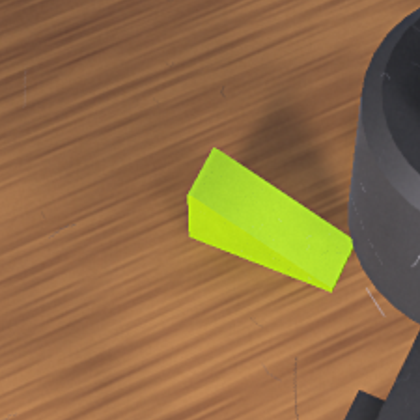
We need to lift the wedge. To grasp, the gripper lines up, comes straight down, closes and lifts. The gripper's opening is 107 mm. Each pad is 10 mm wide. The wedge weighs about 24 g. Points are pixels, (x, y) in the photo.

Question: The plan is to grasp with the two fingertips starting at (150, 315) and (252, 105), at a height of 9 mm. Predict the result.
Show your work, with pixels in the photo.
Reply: Way in: clear.
The fingers overlap it by 23 mm from their tips.
Width at the pads: 23 mm
Once gripped, the pads press on it head-on.
Weight: about 24 g
Center of mass: (252, 219), 21 mm horizontally from the middle of where it's gripped
The pads can hold that.
Answer: It's held firmly, and lifts cleanly.
